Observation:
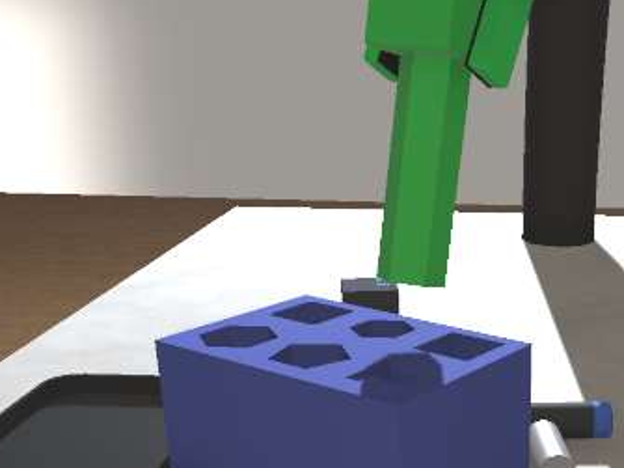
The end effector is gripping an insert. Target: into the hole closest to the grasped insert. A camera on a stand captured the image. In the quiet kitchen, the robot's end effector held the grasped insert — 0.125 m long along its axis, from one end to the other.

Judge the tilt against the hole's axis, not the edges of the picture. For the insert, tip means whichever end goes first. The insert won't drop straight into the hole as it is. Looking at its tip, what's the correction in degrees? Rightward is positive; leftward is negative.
+8.2°
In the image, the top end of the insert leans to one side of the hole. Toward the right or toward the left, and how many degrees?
Toward the right, 8.2°
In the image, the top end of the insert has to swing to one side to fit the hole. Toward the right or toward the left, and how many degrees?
Toward the left, 8.2°
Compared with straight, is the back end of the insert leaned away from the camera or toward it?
Away from the camera
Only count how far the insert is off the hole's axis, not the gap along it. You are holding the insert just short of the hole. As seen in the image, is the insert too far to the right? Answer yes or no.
Yes
